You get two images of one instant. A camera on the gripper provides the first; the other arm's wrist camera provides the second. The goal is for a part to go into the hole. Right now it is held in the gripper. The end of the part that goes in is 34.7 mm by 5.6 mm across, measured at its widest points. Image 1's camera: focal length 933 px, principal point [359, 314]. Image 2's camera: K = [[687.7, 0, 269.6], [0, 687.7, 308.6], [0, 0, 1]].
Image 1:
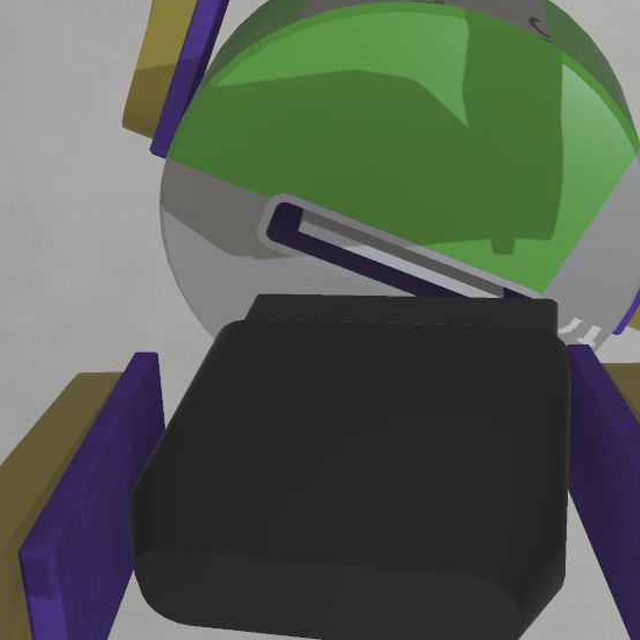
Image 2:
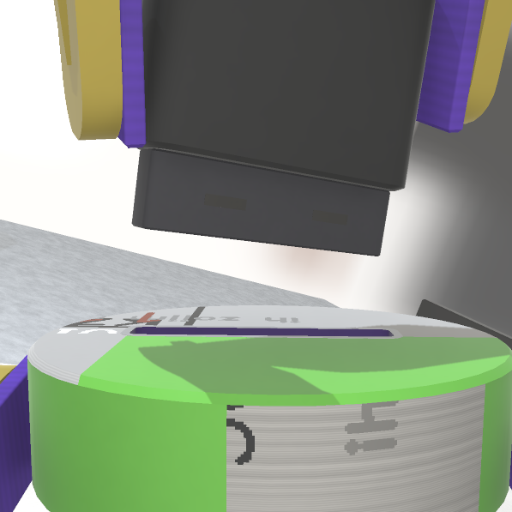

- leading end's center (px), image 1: [402, 315]
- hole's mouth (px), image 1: [402, 269]
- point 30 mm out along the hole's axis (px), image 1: [388, 440]
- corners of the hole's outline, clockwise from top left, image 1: [279, 198], [538, 300], [515, 333], [263, 237]
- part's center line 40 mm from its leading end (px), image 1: [320, 600]
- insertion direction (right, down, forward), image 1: [0.08, -0.61, 0.79]
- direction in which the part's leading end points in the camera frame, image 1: [0.20, -0.57, 0.80]
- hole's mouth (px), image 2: [261, 331]
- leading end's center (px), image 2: [264, 242]
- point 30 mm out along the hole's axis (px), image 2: [263, 103]
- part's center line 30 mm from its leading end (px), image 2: [298, 2]
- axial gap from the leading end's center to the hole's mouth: 12.2 mm
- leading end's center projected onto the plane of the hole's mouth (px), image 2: [264, 334]
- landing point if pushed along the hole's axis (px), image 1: [407, 255]
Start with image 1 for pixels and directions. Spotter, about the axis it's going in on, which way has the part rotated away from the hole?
Counterclockwise
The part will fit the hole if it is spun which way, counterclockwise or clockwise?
clockwise
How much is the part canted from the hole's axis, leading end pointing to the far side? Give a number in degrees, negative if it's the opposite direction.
2
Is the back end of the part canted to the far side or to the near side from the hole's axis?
near side
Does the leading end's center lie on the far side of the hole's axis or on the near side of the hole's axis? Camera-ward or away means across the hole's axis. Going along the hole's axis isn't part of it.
near side
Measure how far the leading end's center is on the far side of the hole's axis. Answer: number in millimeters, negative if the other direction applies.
-2.2
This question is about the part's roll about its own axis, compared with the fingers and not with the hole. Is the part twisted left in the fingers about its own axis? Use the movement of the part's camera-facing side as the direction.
yes
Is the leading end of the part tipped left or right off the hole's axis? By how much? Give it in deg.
right, 7°
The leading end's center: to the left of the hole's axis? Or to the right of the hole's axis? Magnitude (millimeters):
right, 0.5 mm
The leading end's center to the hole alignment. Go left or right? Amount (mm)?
left, 0.5 mm
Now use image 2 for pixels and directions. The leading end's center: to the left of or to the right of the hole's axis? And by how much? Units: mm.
right, 0.3 mm
